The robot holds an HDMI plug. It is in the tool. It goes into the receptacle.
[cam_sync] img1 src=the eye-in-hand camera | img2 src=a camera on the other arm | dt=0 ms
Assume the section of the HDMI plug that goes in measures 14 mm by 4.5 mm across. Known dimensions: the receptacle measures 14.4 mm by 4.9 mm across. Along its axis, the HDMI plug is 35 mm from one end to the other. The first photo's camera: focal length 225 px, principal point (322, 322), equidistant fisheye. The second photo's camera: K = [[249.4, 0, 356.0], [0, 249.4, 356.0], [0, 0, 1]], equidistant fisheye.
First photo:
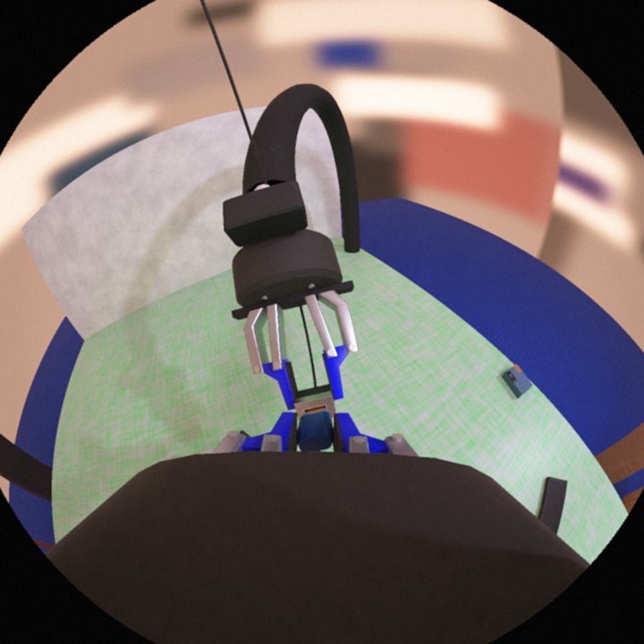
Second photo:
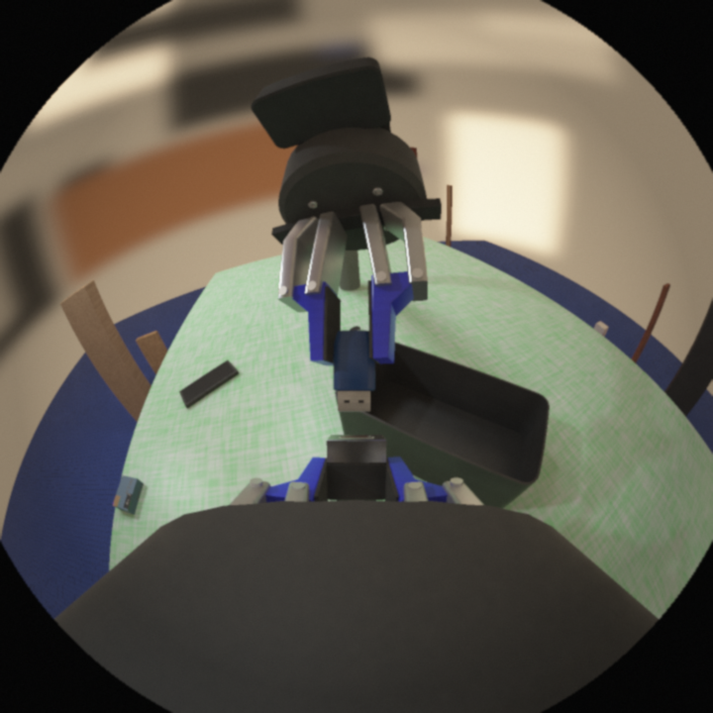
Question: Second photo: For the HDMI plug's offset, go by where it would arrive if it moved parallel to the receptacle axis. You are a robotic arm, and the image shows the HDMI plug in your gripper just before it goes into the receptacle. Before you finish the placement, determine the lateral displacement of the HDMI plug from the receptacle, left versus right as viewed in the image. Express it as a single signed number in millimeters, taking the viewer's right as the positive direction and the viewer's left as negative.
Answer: -1.1 mm
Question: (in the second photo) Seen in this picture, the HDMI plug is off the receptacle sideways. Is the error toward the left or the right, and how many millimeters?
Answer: Toward the left, 1.1 mm
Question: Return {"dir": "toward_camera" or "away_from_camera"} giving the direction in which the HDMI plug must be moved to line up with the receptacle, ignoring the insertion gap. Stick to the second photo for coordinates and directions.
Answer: {"dir": "away_from_camera"}
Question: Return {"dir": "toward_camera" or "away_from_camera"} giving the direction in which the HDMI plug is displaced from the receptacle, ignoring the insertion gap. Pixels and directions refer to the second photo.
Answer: {"dir": "toward_camera"}
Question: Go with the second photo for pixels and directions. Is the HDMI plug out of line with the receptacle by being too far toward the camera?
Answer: Yes
